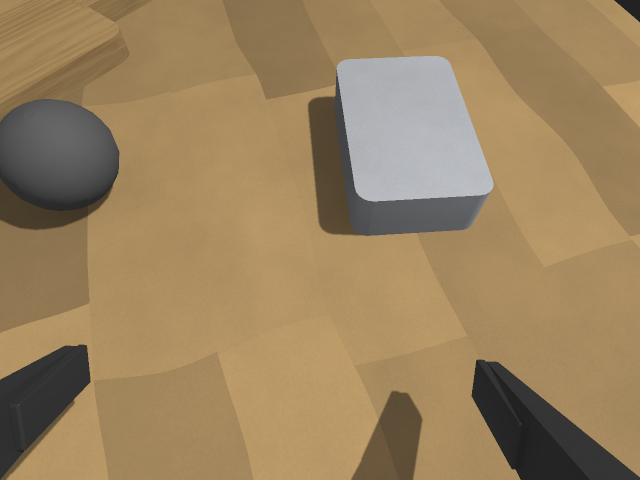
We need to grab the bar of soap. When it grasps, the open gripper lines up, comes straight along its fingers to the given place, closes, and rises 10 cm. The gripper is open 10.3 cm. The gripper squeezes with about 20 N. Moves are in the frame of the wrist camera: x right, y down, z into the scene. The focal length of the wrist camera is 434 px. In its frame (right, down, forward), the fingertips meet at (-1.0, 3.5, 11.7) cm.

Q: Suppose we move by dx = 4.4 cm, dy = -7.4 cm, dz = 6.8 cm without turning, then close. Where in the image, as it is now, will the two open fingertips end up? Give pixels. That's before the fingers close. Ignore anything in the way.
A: (278, 143) and (521, 151)

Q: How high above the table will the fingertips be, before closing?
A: 1.0 cm

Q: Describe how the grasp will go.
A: It's held firmly, and lifts cleanly.

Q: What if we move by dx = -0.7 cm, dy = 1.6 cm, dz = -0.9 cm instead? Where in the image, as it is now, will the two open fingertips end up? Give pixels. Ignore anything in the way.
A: (42, 437) and (456, 453)

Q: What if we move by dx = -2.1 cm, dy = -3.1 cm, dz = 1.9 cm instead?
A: (56, 246) and (385, 258)
